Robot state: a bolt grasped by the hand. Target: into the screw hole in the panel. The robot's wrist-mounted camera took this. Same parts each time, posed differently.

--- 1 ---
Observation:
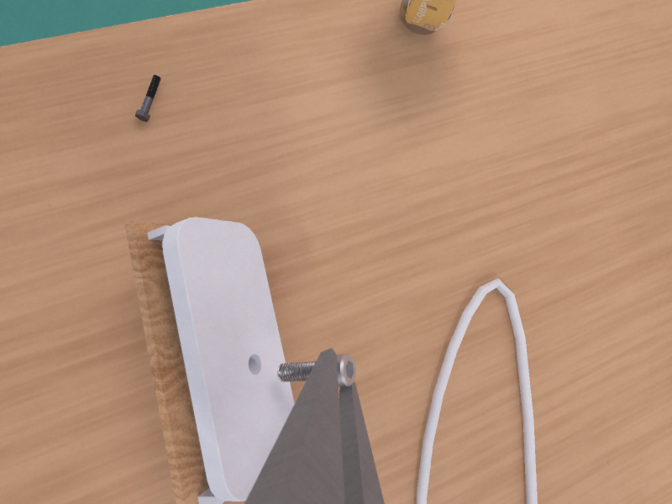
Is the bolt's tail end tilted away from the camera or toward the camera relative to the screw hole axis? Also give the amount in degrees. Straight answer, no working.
3° toward

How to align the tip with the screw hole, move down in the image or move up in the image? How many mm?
5.1 mm up
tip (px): [282, 372]
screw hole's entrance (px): [255, 364]
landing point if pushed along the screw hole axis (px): [264, 375]
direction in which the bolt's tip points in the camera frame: [-0.87, 0.17, 0.46]

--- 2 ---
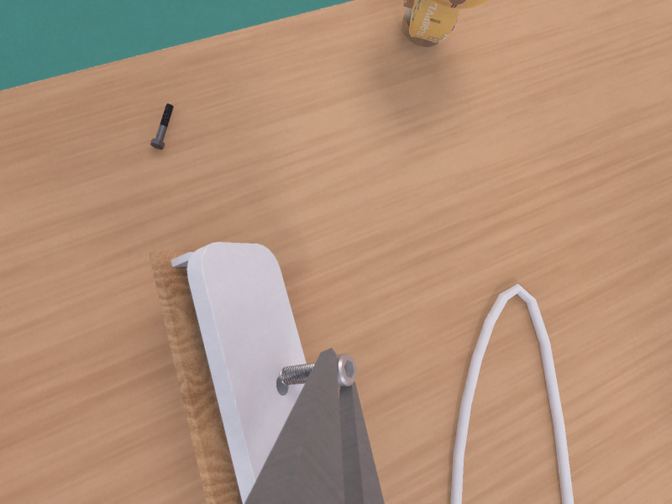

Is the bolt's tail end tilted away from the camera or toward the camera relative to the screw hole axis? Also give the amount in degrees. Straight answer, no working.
6° toward

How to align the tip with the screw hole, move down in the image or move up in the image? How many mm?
3.5 mm down
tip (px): [285, 375]
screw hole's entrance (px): [282, 385]
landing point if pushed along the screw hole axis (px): [282, 376]
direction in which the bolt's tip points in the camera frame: [-0.83, 0.24, 0.51]

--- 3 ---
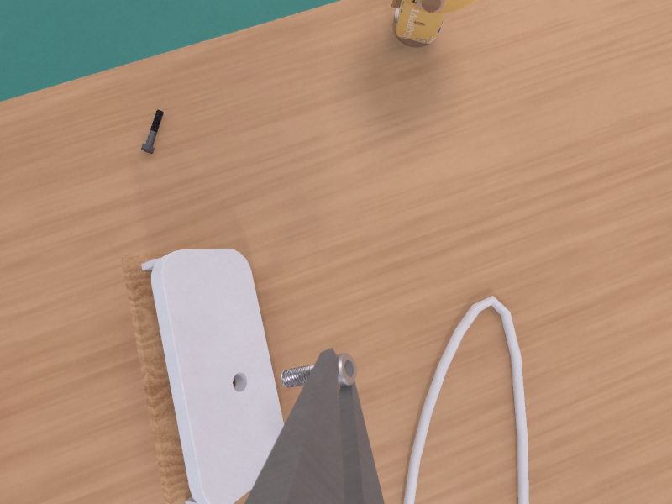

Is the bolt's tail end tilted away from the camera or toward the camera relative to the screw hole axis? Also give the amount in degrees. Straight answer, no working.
1° toward

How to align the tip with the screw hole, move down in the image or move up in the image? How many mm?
0.5 mm up
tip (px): [286, 378]
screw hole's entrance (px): [240, 382]
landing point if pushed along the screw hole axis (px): [242, 382]
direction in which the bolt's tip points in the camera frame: [-0.82, 0.28, 0.51]

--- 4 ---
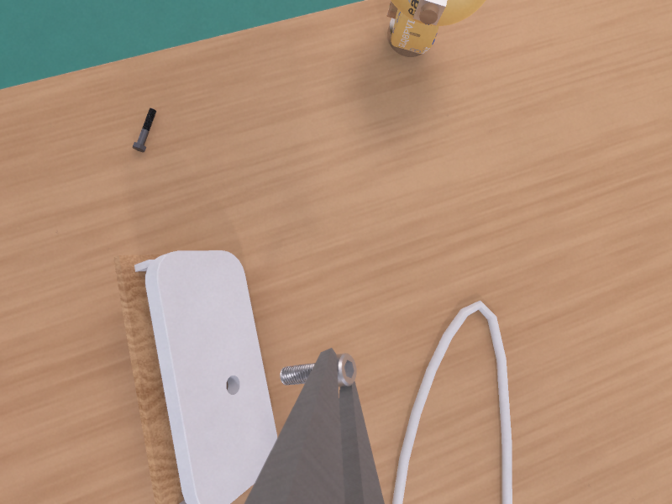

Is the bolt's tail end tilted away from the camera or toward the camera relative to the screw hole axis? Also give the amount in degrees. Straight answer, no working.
3° toward

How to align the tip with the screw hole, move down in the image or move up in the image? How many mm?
1.6 mm down
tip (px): [285, 375]
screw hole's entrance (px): [233, 384]
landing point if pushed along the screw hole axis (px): [235, 381]
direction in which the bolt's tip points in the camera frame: [-0.83, 0.24, 0.51]

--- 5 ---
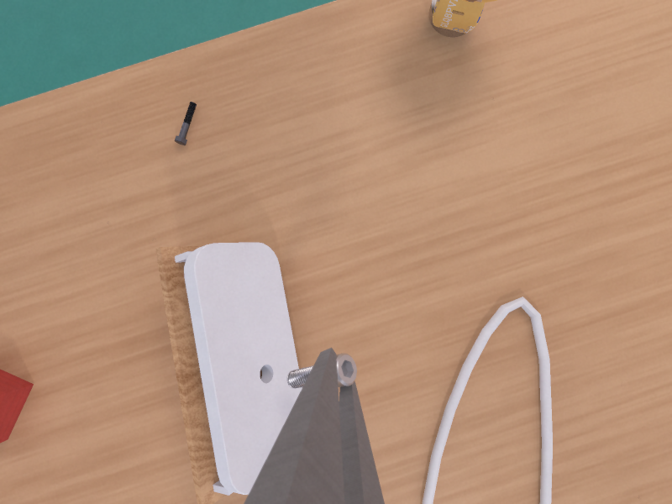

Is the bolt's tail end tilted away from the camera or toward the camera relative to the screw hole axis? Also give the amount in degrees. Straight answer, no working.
7° toward

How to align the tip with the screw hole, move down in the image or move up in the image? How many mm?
2.8 mm up
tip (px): [293, 379]
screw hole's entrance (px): [266, 373]
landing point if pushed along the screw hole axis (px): [262, 380]
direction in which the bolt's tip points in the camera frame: [-0.72, 0.32, 0.62]

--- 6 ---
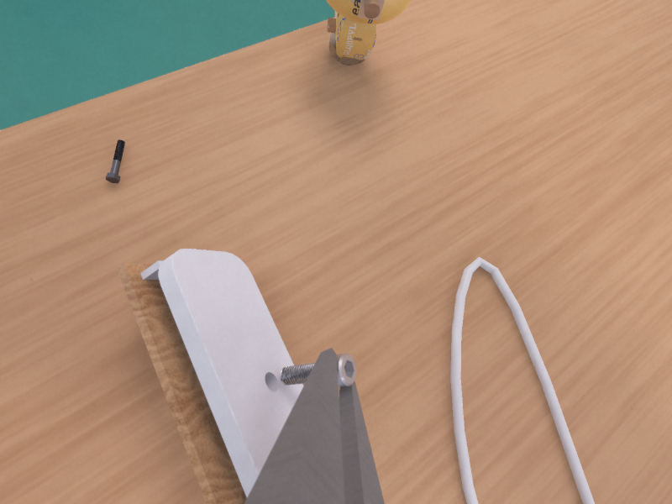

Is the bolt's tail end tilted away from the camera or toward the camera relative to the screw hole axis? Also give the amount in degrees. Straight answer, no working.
12° toward
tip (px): [285, 375]
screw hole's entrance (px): [271, 381]
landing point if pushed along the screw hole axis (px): [278, 379]
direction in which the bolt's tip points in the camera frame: [-0.83, 0.24, 0.51]

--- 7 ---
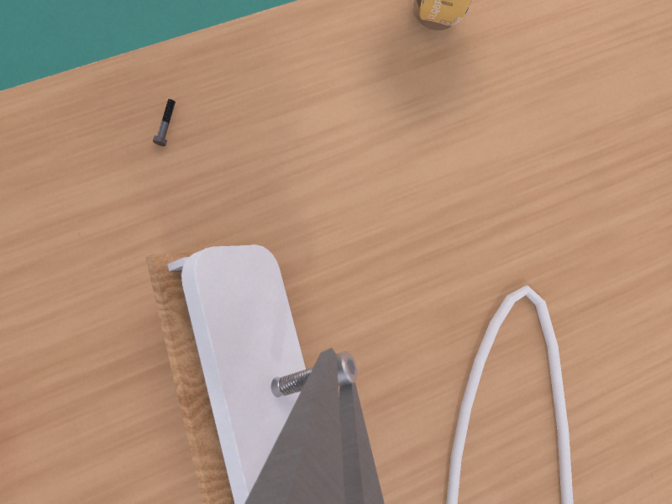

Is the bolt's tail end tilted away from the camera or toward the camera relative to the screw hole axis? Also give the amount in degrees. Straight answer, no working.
6° away

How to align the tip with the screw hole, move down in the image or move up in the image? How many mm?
0.1 mm up
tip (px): [282, 386]
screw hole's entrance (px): [277, 386]
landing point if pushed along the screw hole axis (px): [271, 388]
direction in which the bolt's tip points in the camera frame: [-0.87, 0.36, 0.34]

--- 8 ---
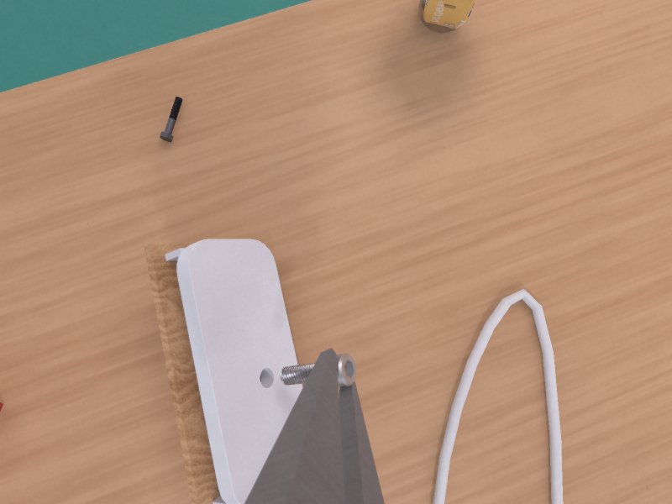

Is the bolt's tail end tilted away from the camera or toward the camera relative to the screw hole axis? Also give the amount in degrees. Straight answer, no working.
0°

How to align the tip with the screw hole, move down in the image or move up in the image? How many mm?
0.0 mm
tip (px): [285, 375]
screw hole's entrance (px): [267, 377]
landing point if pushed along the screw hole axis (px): [267, 377]
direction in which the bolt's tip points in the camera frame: [-0.83, 0.24, 0.51]
